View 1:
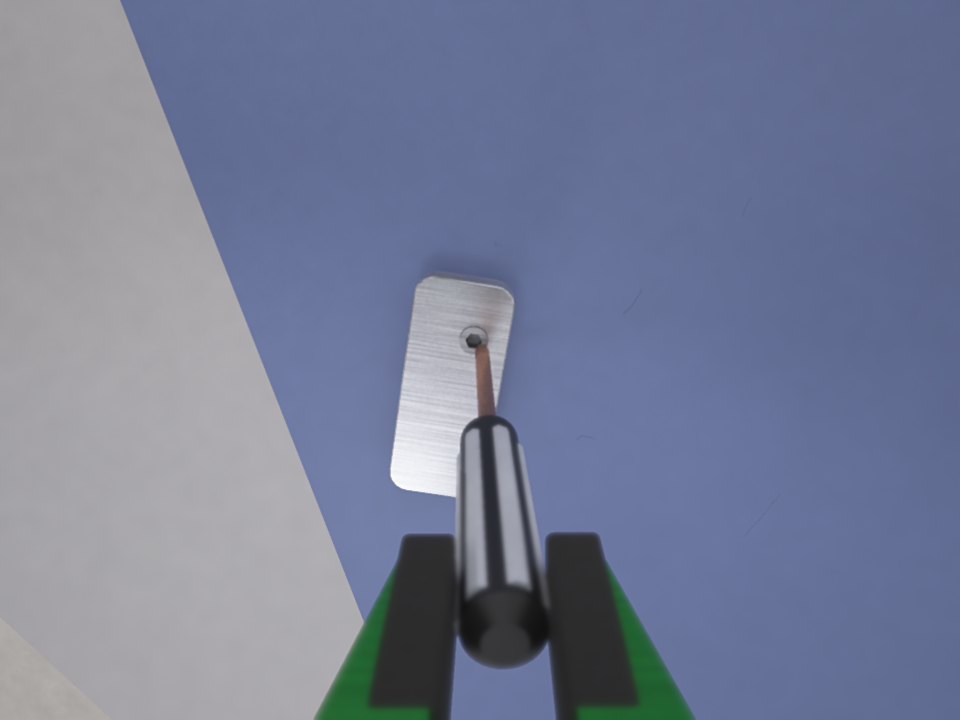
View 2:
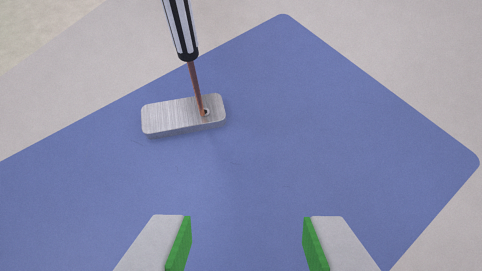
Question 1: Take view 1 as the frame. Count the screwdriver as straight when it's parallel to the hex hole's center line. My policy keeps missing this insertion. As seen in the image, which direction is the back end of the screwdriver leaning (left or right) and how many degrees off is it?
Right, 2.2 degrees
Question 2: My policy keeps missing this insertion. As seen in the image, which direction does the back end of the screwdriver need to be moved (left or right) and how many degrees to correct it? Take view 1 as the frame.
Left, 2.2 degrees
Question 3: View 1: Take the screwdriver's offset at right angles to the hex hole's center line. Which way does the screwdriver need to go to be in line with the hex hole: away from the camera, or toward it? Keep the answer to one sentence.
It needs to go toward the camera.
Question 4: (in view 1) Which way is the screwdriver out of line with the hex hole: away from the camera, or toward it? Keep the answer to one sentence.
It is out of line away from the camera.
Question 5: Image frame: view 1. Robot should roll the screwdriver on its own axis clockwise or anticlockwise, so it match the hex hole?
clockwise
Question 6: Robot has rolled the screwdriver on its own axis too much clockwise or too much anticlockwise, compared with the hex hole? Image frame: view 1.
anticlockwise
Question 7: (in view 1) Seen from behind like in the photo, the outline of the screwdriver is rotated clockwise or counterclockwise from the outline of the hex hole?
counterclockwise
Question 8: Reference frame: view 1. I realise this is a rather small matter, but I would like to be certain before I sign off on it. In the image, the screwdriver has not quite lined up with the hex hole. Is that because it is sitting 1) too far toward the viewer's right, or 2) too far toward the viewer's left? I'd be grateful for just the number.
1
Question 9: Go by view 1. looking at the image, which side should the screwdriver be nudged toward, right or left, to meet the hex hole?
left
